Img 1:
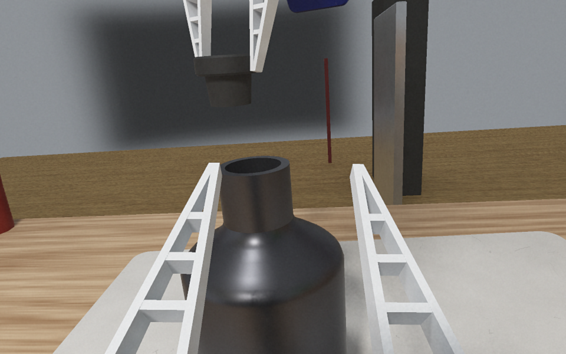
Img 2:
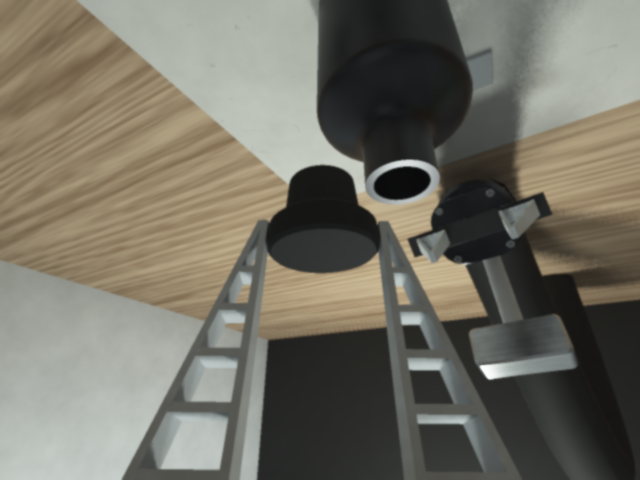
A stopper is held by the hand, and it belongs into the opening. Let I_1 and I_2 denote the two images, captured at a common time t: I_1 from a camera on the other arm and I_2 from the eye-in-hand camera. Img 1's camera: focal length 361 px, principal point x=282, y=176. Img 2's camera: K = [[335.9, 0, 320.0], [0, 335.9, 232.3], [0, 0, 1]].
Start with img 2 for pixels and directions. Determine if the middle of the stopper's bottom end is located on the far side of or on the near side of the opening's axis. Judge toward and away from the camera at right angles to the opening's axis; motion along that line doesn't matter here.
Near side

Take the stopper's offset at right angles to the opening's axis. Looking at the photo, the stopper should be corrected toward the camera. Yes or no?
No

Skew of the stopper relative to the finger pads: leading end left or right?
Left

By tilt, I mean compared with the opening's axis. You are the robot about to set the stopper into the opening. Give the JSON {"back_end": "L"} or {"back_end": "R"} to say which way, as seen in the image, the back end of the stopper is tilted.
{"back_end": "R"}

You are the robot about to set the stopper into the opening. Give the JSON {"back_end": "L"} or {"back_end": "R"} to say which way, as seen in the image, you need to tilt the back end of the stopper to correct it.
{"back_end": "L"}

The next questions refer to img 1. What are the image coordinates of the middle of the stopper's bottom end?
x=231, y=104

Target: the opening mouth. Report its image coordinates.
x=253, y=165

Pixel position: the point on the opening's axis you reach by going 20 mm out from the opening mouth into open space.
x=247, y=115

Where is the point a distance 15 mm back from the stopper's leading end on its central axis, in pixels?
x=228, y=73

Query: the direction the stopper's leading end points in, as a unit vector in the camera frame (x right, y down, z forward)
[0.06, 0.95, 0.32]

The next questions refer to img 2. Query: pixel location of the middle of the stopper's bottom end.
x=321, y=185

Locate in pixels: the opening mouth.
x=401, y=184

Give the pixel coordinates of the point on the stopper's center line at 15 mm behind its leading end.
x=322, y=228

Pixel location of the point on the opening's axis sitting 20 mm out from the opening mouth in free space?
x=407, y=226

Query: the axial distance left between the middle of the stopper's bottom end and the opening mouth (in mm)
21

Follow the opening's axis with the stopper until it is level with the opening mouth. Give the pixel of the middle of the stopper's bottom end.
x=322, y=135

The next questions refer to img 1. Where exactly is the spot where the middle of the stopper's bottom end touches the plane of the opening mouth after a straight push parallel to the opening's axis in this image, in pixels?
x=236, y=145
